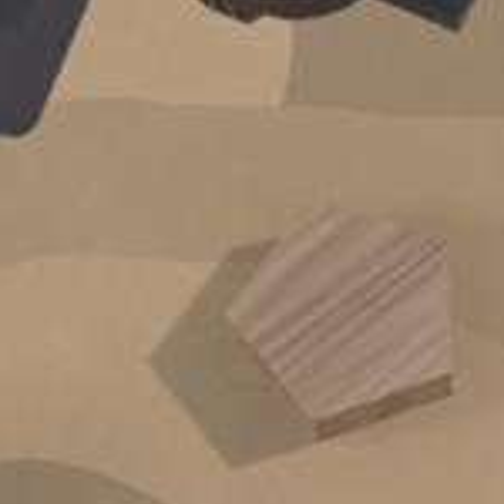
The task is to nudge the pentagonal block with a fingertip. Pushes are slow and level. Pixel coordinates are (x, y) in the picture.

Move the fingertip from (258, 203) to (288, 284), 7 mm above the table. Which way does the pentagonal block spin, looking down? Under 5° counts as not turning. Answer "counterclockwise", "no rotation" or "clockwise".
counterclockwise
